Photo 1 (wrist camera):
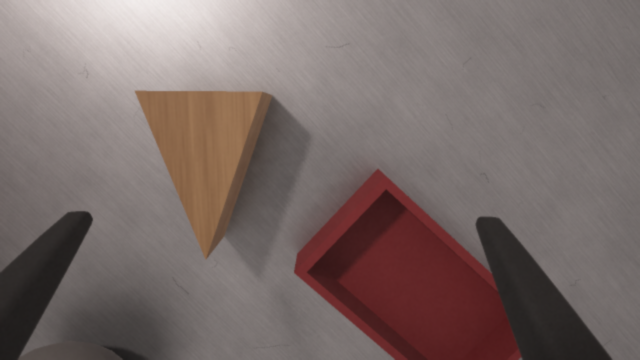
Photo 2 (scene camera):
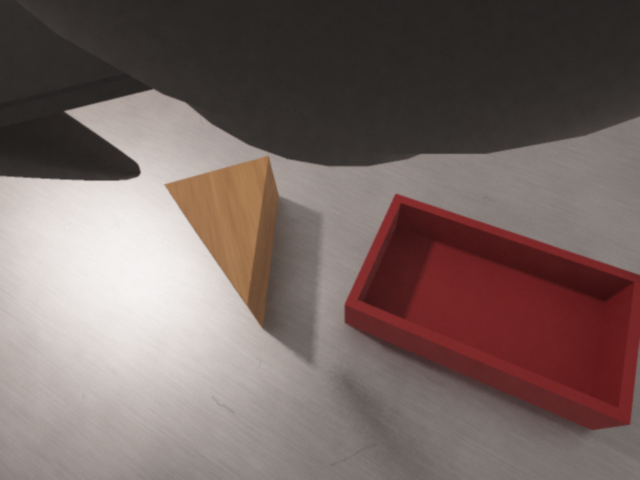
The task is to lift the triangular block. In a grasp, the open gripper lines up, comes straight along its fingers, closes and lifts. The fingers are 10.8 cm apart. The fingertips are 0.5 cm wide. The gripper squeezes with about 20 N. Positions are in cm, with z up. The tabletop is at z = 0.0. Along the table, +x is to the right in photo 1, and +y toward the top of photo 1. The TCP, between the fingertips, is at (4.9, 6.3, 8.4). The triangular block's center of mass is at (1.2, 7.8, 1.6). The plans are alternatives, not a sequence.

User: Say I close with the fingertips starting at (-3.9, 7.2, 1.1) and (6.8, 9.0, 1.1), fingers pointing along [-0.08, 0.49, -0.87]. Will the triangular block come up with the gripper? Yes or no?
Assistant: Yes

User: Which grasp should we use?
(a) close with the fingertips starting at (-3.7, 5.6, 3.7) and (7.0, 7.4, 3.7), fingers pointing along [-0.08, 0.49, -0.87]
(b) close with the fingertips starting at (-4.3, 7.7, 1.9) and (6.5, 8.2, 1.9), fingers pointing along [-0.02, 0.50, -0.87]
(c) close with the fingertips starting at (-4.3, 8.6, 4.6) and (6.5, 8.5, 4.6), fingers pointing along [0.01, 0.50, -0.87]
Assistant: (b)

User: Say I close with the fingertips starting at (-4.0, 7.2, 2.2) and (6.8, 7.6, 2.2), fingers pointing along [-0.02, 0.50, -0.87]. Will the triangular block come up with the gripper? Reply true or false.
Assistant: true

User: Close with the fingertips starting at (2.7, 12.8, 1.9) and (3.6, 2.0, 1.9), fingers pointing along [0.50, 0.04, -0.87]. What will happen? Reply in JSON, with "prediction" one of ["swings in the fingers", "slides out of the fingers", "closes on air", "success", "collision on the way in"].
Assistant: {"prediction": "slides out of the fingers"}

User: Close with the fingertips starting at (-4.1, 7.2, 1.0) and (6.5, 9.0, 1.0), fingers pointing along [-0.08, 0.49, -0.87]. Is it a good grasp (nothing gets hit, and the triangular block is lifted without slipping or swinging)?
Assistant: Yes

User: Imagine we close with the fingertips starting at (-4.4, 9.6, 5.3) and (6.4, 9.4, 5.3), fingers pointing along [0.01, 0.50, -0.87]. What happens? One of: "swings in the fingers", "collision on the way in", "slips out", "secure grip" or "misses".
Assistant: misses
